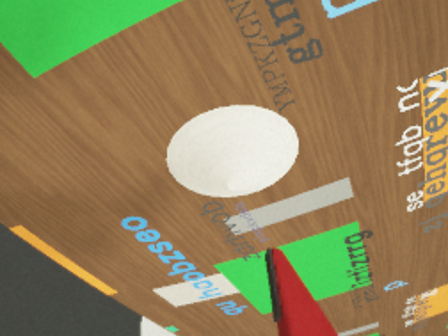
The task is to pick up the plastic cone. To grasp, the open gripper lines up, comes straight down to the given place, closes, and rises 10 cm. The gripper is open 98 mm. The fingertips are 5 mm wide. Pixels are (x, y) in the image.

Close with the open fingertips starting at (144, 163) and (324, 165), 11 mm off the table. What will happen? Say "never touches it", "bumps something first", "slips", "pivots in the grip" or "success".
slips
